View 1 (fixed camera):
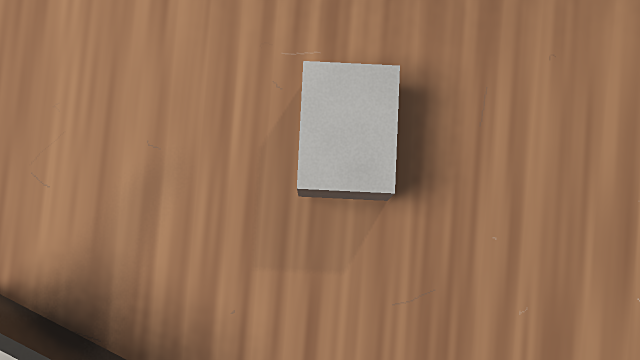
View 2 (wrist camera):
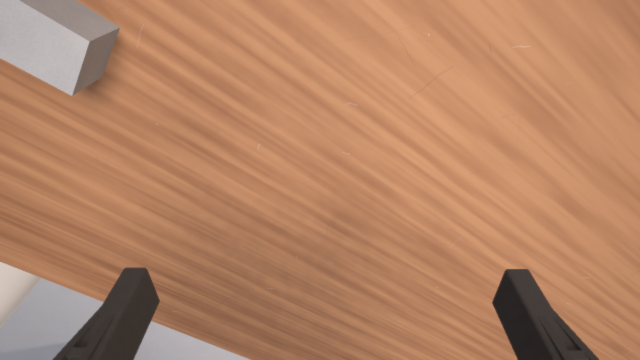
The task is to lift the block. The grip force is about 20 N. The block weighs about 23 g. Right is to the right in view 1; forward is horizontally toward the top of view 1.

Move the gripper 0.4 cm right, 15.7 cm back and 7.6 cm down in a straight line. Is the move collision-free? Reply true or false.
true
